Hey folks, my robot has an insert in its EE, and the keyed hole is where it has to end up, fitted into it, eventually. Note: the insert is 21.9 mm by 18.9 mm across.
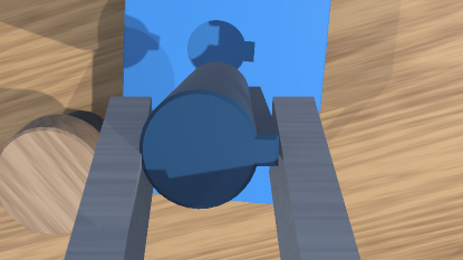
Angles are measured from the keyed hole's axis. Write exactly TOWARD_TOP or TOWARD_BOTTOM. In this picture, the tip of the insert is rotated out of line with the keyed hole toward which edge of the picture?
TOWARD_BOTTOM

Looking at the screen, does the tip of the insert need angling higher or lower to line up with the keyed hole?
Higher

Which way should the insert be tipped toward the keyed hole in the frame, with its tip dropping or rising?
rising

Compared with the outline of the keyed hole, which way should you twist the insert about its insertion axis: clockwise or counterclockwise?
Twist it clockwise.

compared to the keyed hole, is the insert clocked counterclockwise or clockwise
counterclockwise

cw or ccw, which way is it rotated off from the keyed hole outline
ccw

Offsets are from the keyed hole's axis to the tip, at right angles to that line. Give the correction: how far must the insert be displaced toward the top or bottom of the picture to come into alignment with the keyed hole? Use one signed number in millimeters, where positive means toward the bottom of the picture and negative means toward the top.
-2 mm

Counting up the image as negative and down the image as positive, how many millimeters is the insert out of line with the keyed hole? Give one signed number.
+2 mm

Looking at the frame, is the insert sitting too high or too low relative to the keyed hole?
Too low

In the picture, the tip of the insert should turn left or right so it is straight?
right

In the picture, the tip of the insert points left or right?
left

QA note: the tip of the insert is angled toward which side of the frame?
Left

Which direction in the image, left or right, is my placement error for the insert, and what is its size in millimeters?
Right, 4 mm

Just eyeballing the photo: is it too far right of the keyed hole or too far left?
It's too far right.

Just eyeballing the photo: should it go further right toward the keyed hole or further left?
It should go further left.
